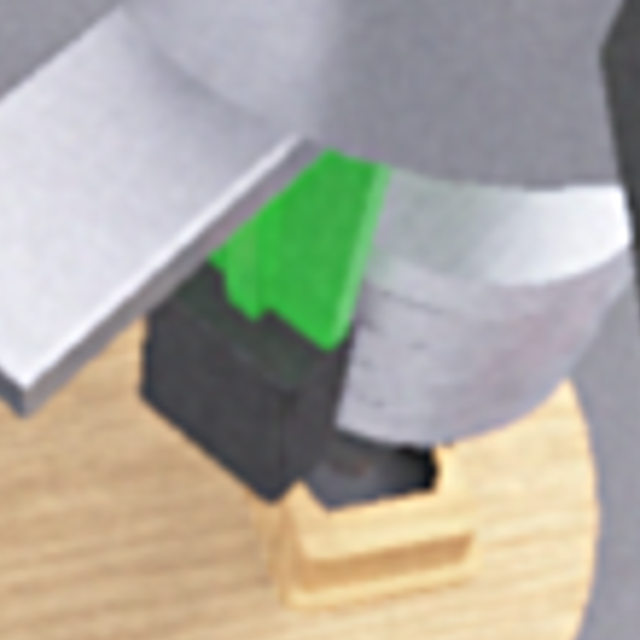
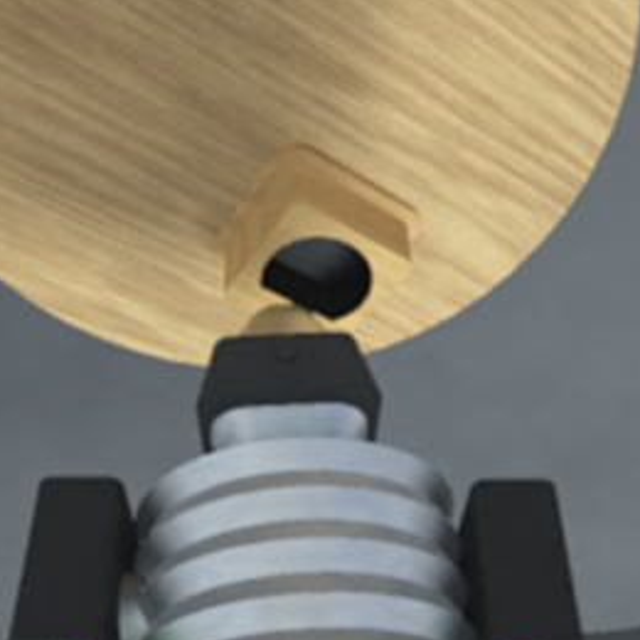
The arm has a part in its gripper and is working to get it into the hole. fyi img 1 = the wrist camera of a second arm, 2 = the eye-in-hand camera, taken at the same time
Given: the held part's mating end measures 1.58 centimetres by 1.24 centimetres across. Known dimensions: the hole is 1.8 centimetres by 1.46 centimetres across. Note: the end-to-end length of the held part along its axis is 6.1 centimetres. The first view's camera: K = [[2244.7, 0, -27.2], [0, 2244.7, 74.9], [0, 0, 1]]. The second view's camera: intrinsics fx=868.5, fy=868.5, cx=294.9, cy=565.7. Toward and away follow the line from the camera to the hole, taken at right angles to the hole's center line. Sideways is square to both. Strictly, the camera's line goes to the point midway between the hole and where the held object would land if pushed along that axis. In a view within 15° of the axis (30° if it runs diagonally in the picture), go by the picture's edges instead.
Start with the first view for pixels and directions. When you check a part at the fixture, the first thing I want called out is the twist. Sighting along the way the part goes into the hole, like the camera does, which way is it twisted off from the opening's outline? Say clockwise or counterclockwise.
counterclockwise

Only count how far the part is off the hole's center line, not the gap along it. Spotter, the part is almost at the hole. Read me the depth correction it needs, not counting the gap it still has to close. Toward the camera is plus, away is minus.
-3.7 mm

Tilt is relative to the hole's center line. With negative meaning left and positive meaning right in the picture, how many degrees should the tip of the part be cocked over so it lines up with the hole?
4°

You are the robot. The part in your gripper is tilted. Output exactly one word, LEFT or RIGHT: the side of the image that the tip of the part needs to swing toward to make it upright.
RIGHT

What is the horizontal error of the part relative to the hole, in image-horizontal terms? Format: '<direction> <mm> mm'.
left 5.6 mm

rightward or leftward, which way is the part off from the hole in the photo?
leftward

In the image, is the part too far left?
Yes
